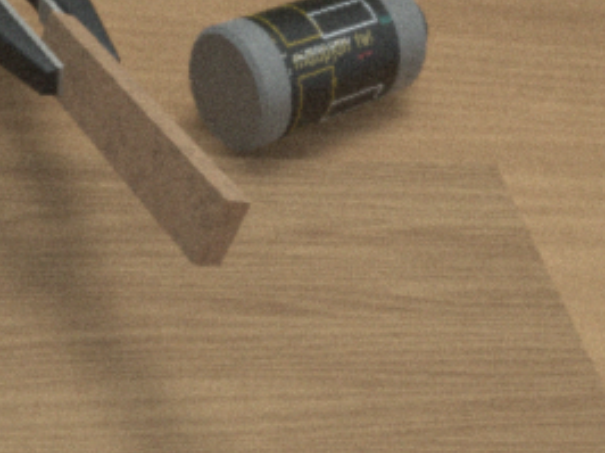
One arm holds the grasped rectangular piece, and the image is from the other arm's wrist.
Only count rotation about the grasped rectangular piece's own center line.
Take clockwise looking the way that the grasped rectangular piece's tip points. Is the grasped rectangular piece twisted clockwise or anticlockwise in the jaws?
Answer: anticlockwise
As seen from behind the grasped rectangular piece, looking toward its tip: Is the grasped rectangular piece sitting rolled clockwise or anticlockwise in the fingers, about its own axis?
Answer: anticlockwise
